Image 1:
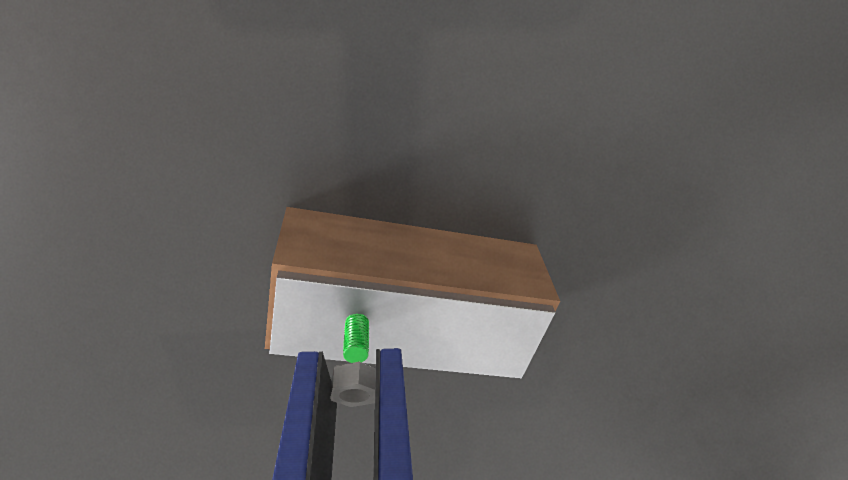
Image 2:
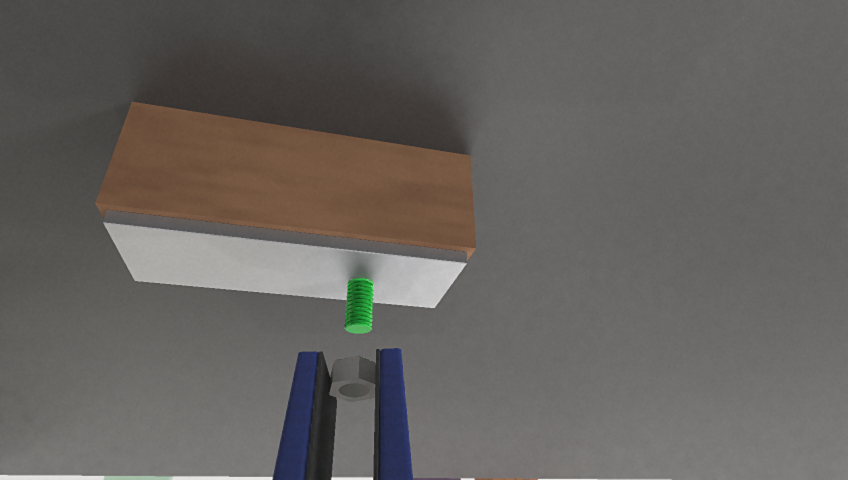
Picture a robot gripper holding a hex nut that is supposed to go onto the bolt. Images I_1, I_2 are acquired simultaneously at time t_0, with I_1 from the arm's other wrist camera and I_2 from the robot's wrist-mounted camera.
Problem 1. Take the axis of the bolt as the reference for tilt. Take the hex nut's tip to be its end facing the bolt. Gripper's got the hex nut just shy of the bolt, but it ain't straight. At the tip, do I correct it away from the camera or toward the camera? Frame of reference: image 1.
Away
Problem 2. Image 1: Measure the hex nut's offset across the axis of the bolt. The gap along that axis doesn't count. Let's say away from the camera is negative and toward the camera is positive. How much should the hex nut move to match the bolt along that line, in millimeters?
-3 mm
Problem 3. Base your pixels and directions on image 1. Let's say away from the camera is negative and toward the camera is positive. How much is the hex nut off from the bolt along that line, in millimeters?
+3 mm
